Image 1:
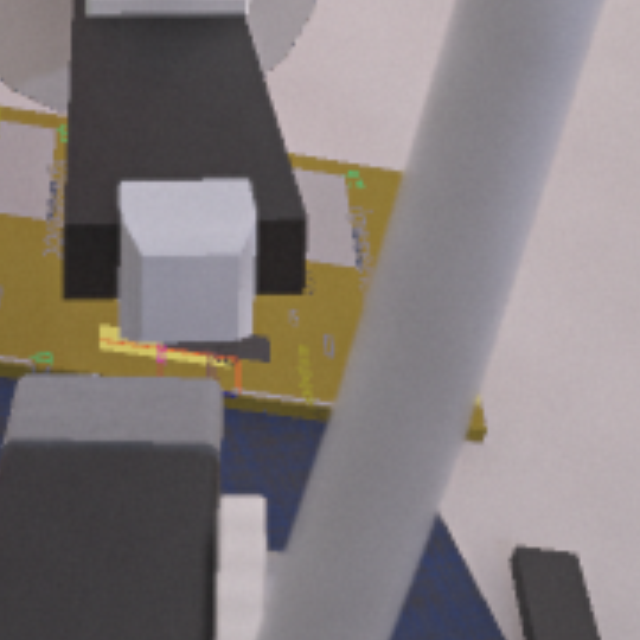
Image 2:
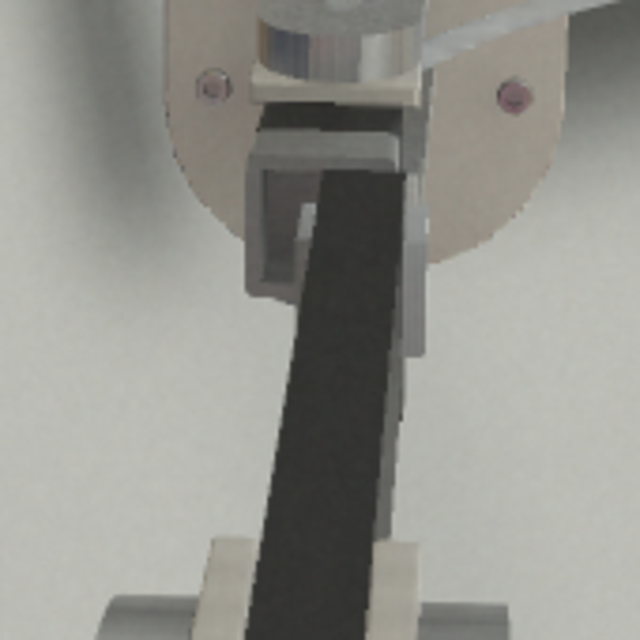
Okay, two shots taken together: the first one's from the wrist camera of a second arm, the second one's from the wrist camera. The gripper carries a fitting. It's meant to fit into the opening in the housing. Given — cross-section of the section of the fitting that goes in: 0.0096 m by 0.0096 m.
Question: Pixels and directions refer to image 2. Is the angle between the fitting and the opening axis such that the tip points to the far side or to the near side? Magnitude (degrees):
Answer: near side, 6°
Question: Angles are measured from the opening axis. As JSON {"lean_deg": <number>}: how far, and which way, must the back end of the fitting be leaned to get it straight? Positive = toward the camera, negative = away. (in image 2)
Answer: {"lean_deg": 6}
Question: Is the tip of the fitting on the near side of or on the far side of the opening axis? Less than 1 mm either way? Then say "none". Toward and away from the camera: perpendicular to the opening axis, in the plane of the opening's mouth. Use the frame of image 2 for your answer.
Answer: near side
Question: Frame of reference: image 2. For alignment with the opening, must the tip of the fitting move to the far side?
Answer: yes
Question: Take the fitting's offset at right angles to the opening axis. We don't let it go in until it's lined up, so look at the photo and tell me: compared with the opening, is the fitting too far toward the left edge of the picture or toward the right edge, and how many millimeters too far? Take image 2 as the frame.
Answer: Toward the right edge, 4.0 mm
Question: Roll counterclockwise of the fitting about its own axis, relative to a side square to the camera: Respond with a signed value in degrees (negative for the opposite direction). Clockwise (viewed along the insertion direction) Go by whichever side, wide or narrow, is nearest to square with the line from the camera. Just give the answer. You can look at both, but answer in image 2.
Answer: 5
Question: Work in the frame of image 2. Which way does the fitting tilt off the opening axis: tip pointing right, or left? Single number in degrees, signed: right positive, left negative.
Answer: 0
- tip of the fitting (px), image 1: (190, 298)
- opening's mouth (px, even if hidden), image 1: (118, 464)
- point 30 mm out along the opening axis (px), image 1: (148, 222)
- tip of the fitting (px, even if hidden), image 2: (367, 242)
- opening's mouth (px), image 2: (320, 228)
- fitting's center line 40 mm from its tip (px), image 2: (324, 608)
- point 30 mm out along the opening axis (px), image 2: (288, 406)
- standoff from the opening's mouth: 11.9 mm
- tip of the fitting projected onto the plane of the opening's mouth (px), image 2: (373, 184)
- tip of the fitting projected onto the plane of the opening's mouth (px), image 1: (183, 405)
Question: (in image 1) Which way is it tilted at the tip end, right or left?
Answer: right
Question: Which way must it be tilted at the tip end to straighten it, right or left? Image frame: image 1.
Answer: left
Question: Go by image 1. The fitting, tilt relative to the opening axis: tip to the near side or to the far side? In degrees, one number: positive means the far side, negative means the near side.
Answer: -1
